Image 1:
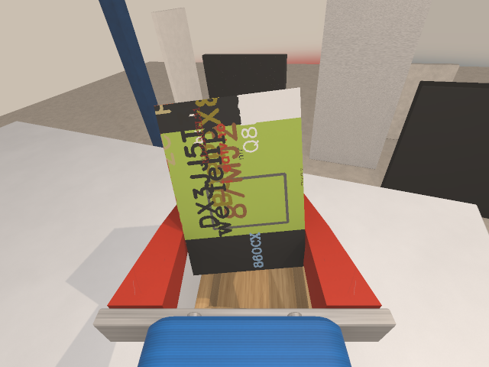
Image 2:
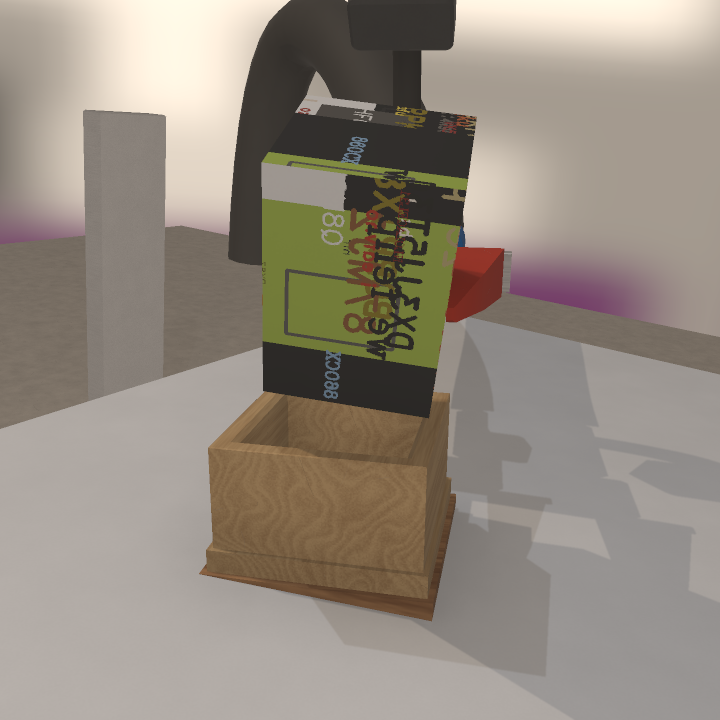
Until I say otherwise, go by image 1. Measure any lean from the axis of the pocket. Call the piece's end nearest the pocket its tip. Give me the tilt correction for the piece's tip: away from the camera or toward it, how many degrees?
Away from the camera, 19°
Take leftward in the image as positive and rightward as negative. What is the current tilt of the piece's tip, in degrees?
-8°
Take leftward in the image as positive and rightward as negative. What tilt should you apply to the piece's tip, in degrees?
8°
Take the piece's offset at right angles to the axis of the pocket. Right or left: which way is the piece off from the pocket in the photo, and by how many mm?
Left, 7 mm
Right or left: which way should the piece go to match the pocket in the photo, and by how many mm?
Right, 7 mm
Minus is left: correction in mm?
7 mm
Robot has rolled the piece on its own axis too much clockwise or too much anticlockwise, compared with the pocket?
anticlockwise
